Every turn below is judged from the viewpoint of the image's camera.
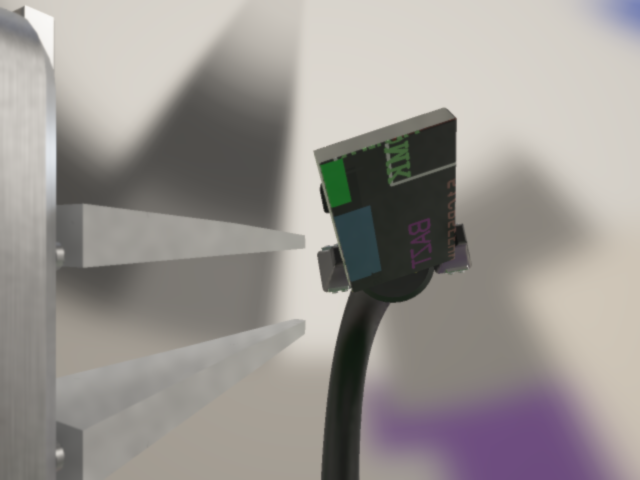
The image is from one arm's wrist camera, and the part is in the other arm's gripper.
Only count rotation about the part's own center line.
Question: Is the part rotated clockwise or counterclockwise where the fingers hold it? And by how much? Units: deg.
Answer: 11.5° counterclockwise
